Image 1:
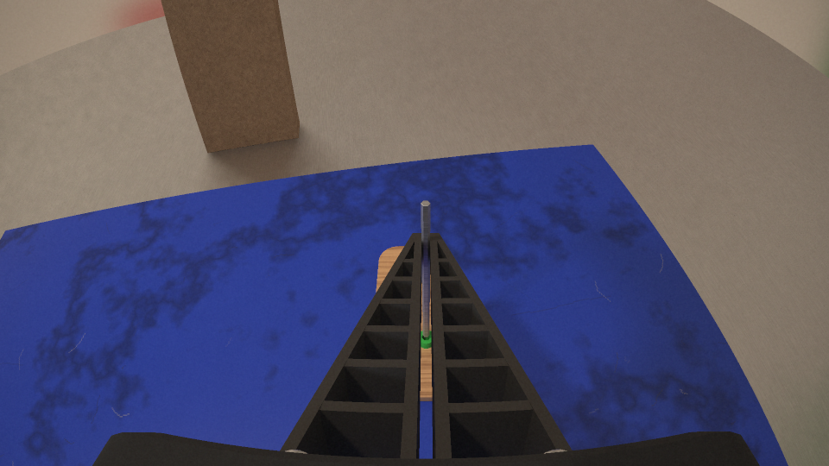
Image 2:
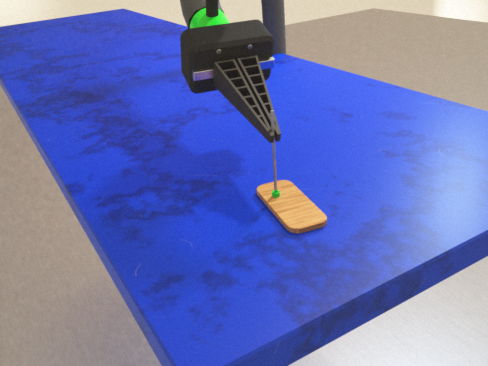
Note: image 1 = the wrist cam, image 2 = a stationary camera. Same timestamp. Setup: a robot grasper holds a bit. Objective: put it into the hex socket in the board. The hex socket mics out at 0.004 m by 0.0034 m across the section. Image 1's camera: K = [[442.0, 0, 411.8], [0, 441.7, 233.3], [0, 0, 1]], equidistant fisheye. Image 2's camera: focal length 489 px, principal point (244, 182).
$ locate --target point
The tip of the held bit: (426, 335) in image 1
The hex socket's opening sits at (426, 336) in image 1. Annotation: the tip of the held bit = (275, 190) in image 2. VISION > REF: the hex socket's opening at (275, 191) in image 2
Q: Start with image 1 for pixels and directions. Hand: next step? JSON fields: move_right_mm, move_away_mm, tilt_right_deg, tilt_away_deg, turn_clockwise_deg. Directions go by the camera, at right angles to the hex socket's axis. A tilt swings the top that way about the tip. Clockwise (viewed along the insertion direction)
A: {"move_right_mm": 0.0, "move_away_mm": 0.1, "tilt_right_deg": 0, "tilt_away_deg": 0, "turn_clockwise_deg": 0}
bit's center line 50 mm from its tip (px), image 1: (425, 266)
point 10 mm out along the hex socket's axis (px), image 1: (426, 325)
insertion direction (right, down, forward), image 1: [0.02, 0.70, 0.71]
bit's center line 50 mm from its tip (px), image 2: (273, 143)
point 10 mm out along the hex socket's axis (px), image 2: (275, 182)
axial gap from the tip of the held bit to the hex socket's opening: 1.6 mm
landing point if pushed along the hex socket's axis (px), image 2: (275, 191)
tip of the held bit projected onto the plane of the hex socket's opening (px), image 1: (426, 336)
